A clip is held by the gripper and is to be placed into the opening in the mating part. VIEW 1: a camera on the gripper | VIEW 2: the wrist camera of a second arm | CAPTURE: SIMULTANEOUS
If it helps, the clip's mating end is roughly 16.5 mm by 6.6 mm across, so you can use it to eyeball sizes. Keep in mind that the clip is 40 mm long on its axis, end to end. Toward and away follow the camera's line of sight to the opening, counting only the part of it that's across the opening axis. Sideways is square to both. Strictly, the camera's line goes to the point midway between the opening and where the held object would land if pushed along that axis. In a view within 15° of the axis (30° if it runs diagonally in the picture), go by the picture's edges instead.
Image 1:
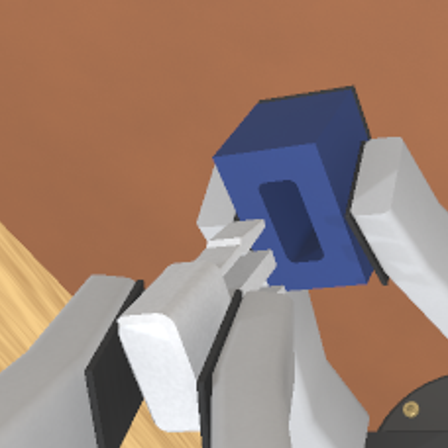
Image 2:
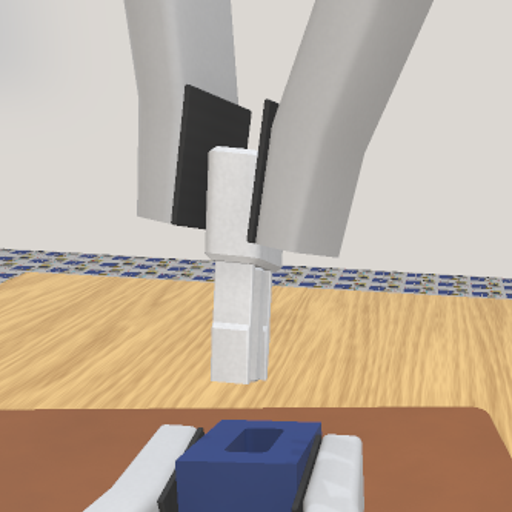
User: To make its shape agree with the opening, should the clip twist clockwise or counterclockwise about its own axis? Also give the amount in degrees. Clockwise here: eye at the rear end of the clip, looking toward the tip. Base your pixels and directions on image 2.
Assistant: Counterclockwise, 1.8°

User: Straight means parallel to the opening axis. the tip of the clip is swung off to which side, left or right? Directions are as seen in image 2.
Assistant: left

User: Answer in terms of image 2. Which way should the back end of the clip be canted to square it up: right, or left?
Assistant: It should be canted left.

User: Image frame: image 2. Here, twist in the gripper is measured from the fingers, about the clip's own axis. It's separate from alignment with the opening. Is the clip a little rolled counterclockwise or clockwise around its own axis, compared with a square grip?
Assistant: Counterclockwise

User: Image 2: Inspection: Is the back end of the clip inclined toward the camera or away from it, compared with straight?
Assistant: The back end is inclined 6.5° away from the camera.

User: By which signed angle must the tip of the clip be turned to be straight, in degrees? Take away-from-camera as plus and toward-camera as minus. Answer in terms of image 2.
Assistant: +6.5°
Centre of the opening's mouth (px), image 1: (291, 222)
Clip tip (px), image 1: (258, 258)
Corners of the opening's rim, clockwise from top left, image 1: (255, 183), (294, 178), (326, 259), (289, 263)
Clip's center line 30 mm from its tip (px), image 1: (188, 344)
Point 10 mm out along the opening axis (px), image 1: (273, 252)
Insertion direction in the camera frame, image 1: [0.21, -0.62, 0.76]
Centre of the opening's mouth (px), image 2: (255, 439)
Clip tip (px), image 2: (240, 380)
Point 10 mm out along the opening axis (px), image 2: (253, 388)
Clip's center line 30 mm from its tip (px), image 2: (247, 215)
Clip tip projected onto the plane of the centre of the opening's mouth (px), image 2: (242, 439)
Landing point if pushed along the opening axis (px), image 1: (280, 224)

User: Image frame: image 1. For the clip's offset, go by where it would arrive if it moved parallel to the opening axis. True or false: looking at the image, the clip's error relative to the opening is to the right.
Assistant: False

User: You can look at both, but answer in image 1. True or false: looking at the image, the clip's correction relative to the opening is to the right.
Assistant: True

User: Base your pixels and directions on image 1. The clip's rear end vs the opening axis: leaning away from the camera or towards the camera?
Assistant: Towards
